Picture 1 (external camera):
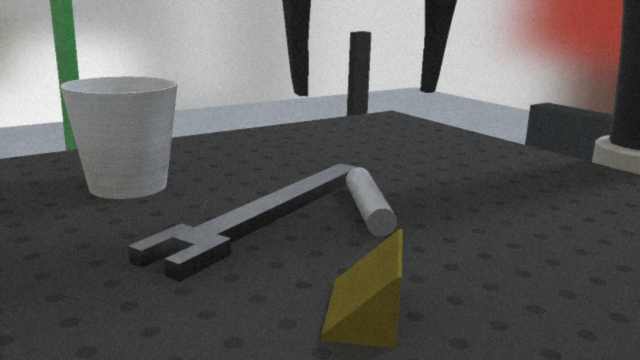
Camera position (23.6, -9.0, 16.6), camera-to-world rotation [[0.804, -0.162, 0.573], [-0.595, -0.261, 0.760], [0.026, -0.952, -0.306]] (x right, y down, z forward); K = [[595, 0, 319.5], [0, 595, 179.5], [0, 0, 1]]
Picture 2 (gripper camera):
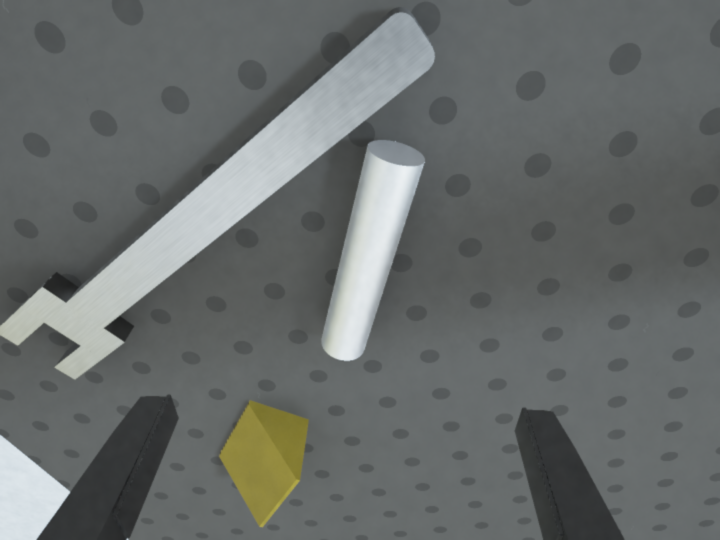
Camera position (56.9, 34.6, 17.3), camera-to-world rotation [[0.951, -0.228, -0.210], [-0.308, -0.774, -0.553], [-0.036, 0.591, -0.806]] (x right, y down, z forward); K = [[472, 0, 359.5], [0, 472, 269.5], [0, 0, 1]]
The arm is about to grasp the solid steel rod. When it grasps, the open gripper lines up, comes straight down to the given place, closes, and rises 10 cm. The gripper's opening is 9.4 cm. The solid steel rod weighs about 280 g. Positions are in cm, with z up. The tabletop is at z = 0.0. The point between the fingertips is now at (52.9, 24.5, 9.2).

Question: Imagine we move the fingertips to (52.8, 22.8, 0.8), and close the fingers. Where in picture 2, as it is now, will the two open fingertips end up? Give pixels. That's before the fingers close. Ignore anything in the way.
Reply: (260, 272) and (475, 278)

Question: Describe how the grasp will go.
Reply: It's held firmly, and lifts cleanly.

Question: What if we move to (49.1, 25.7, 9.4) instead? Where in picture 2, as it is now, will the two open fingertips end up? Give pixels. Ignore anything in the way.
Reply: (29, 411) and (370, 423)

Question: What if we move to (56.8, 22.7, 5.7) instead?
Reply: (339, 335) and (618, 344)
